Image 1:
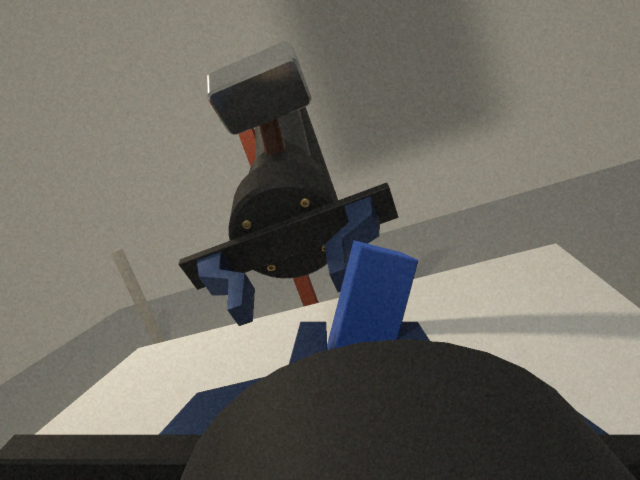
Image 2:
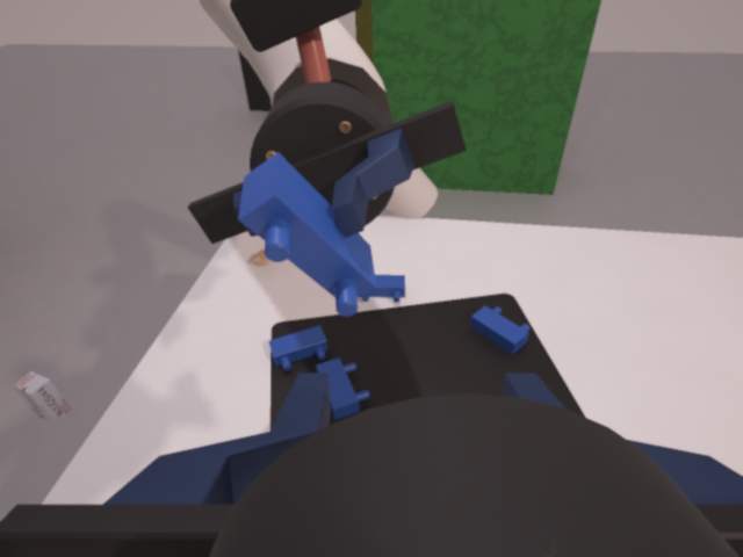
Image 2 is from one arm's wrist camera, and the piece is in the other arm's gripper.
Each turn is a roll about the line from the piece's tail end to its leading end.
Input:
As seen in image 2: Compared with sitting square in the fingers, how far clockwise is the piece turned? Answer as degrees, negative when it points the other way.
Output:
-14
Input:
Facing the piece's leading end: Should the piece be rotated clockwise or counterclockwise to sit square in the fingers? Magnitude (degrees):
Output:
14° clockwise
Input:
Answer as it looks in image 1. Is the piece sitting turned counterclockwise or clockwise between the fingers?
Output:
Clockwise
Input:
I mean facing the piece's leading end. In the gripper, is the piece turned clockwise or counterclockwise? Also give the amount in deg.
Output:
14° counterclockwise
